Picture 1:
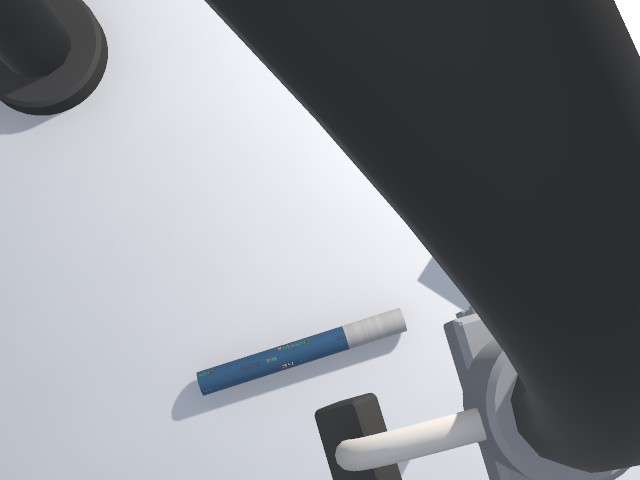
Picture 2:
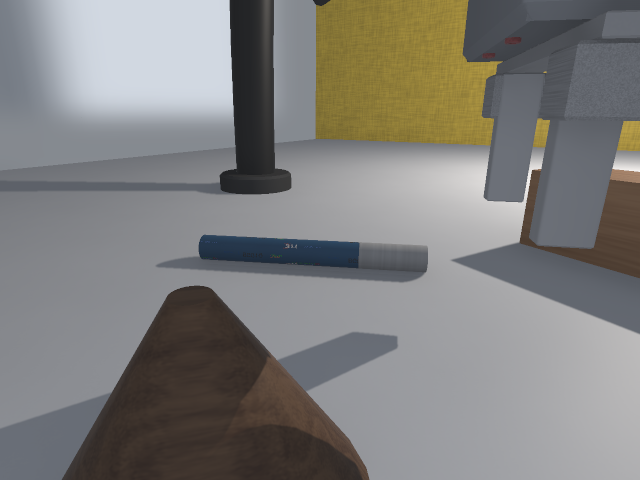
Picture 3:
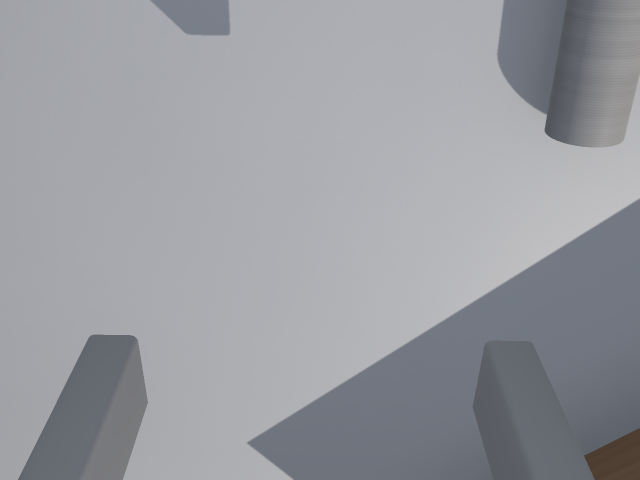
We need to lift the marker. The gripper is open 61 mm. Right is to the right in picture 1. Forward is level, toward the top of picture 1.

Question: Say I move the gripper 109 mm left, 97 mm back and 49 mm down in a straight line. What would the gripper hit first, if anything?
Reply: The cone
